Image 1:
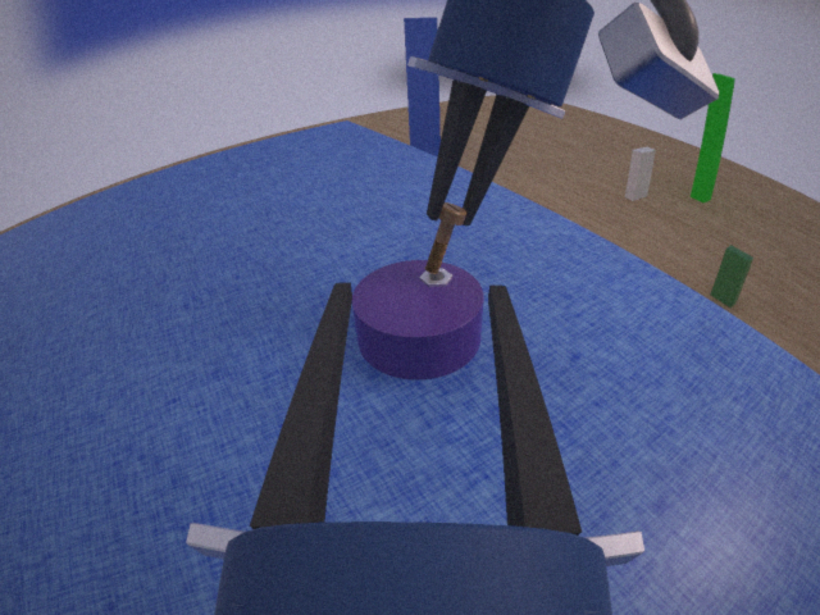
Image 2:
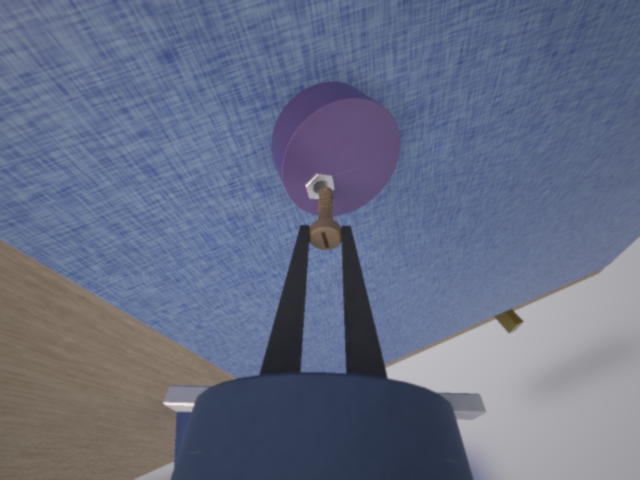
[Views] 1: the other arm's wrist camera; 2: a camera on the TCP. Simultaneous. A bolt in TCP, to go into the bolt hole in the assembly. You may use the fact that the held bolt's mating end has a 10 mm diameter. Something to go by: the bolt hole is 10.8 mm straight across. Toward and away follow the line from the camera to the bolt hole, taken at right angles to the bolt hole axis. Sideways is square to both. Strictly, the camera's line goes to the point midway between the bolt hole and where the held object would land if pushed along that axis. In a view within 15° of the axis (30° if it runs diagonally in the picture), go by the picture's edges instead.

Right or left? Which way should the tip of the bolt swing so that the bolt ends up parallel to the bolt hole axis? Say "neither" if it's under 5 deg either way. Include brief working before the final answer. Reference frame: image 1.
Tip at [431, 270]
30 mm back along its center line: [445, 231]
If it were straight, that would be at [430, 231]
The difference has a component of 14.6 px right
At about 1.54 px/mm, that's 14.6 / 1.54 = 9.5 mm
Its back end leans asin(9.5 / 30) = 18° that way, so its tip points left
=> Right

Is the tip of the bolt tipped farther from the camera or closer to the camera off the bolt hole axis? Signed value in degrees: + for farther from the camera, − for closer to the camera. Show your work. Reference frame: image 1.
If it were straight, the bolt would be seen about 58° from end-on
It's seen about 67° from end-on
Its back end leans 67 - 58 = 9° farther from the camera, so its tip points closer to the camera
=> -9
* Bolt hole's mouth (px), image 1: [436, 275]
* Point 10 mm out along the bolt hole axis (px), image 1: [435, 263]
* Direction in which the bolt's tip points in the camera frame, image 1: [-0.28, 0.83, 0.48]
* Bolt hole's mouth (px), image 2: [320, 187]
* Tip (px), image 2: [326, 192]
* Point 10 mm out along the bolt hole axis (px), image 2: [325, 195]
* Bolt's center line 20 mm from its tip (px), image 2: [325, 210]
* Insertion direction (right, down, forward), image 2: [-0.32, -0.67, 0.67]
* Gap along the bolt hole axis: 3.6 mm
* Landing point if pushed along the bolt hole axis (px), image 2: [324, 189]
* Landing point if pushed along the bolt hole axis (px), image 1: [431, 275]

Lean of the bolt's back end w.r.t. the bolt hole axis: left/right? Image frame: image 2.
Left

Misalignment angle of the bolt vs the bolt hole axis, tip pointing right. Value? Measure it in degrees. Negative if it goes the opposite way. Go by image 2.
18
